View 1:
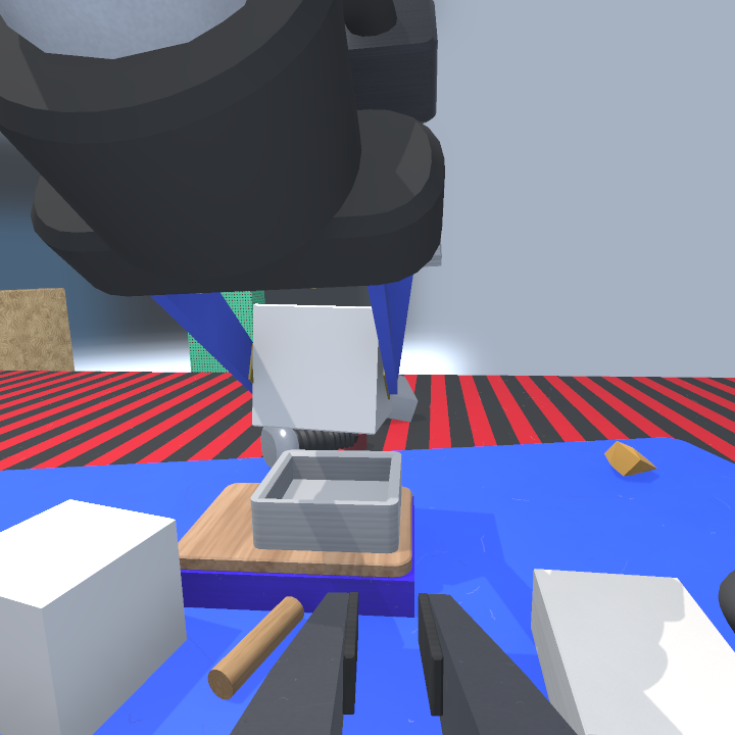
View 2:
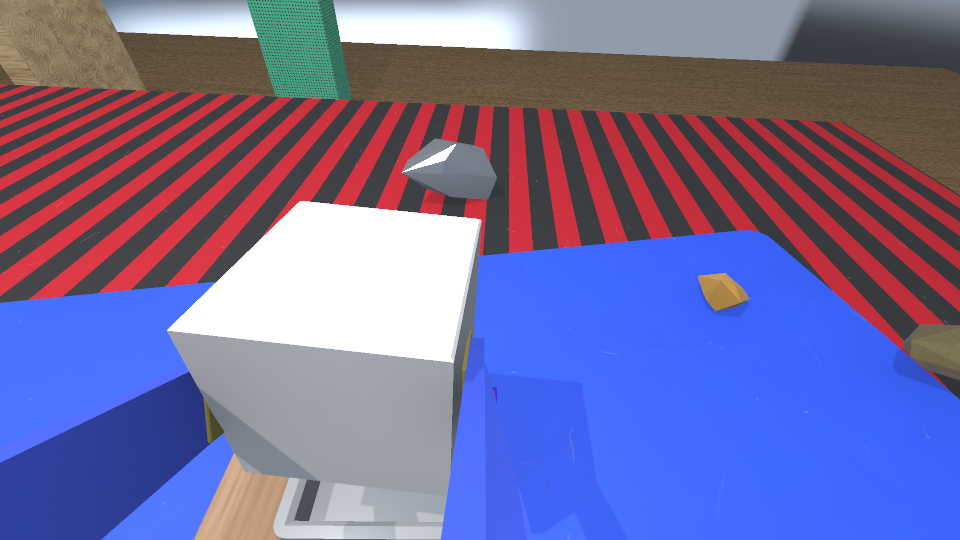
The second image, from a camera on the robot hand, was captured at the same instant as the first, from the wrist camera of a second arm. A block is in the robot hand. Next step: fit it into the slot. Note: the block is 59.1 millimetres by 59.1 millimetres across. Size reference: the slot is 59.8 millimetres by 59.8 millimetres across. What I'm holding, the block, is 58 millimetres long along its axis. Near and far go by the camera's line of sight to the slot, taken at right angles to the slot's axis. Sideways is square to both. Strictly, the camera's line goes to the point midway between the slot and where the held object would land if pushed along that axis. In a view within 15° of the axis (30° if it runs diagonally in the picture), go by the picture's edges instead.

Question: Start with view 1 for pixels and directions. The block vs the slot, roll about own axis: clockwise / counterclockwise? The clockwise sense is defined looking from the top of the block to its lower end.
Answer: clockwise

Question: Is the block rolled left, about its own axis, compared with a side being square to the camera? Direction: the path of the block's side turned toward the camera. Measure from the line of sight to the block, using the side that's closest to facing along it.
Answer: yes

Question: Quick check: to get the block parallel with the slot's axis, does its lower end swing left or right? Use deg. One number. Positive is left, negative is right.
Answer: -3

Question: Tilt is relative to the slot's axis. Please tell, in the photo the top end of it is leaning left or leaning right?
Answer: right

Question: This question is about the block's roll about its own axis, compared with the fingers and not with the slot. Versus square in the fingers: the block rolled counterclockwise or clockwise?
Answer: clockwise

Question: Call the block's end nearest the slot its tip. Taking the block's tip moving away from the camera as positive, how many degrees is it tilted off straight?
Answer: -5°

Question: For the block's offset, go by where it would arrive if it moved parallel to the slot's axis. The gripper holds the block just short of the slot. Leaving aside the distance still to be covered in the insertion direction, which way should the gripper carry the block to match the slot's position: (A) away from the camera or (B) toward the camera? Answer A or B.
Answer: A

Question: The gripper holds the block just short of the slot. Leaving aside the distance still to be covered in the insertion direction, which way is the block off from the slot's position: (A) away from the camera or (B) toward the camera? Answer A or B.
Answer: B
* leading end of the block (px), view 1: (328, 418)
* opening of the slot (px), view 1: (333, 473)
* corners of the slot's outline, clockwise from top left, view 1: (292, 453), (391, 454), (386, 499), (263, 496)
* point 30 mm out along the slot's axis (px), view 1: (331, 419)
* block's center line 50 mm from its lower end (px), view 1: (330, 322)
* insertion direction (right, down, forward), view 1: [0.02, 0.98, 0.19]
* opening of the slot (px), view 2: (394, 435)
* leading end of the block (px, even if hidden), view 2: (378, 398)
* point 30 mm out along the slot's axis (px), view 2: (384, 394)
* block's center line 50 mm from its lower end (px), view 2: (361, 284)
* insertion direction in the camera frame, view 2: [-0.03, 0.75, 0.66]
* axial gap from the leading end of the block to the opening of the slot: 31.4 mm
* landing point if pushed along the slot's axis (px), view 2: (389, 441)
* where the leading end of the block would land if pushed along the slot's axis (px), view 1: (330, 475)
